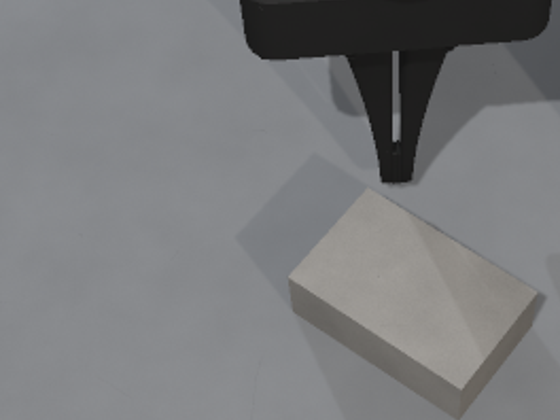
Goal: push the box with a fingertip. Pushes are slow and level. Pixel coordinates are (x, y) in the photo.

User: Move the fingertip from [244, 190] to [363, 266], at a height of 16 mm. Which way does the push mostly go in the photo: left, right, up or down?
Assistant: right

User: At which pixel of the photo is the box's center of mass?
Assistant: [412, 302]

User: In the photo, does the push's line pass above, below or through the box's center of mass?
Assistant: Through it

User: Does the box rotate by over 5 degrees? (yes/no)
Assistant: no
